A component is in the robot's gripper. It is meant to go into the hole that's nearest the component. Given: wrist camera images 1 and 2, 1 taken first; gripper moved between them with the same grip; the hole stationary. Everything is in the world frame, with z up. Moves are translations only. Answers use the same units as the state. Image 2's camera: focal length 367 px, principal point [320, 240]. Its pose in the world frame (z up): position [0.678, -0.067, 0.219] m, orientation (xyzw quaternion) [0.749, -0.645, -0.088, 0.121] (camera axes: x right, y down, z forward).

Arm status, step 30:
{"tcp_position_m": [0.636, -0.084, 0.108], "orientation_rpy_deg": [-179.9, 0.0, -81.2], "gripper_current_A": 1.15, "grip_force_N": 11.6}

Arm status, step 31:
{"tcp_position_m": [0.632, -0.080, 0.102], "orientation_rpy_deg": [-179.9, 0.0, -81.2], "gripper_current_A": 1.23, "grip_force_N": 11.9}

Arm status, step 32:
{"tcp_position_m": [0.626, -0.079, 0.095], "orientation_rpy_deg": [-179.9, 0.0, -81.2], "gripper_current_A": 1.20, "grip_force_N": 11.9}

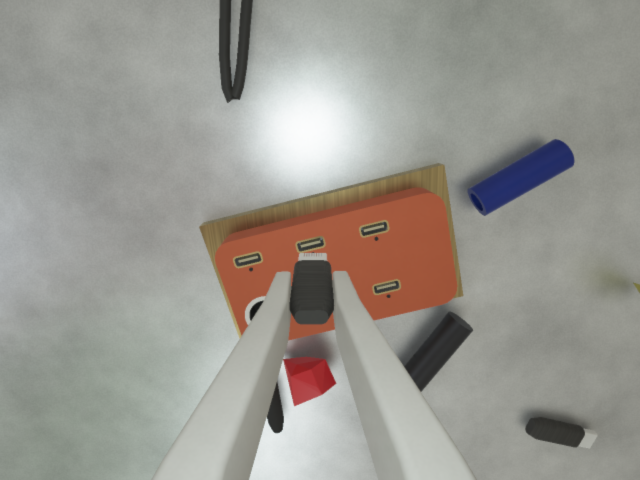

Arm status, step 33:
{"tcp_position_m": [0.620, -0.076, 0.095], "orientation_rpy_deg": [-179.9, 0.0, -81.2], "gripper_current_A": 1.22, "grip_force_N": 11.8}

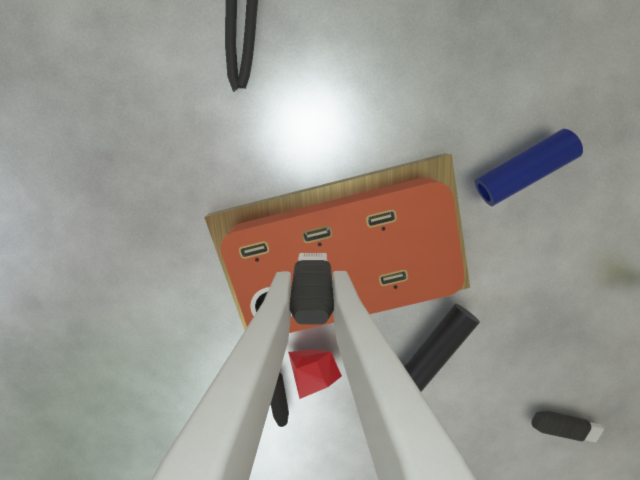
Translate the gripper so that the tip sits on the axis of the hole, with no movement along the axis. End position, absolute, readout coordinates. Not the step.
[0.625, -0.077, 0.095]
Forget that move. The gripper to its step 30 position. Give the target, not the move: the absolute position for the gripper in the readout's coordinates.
[0.636, -0.084, 0.108]
